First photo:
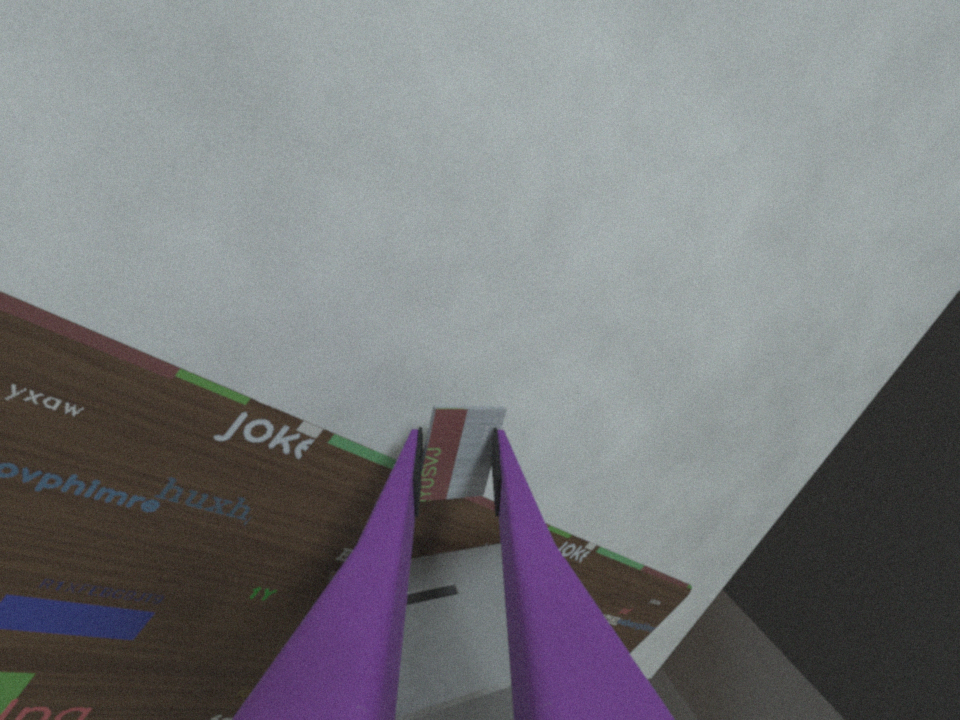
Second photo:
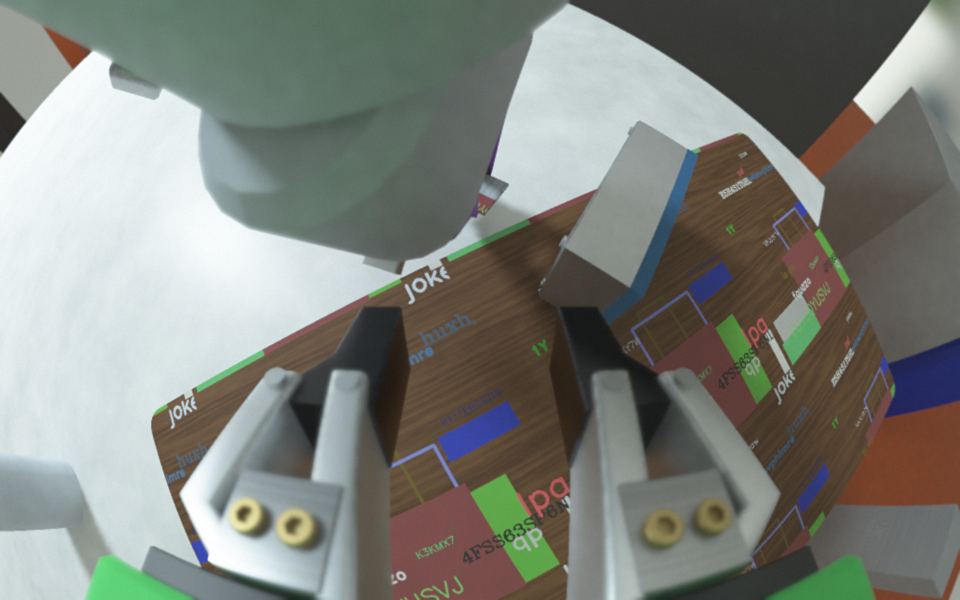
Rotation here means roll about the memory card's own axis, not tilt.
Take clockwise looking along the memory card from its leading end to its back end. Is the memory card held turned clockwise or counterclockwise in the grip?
Clockwise
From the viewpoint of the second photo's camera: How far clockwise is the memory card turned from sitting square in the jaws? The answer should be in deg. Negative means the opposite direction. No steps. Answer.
24.2
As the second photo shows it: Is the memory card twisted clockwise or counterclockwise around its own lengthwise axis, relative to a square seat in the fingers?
Clockwise
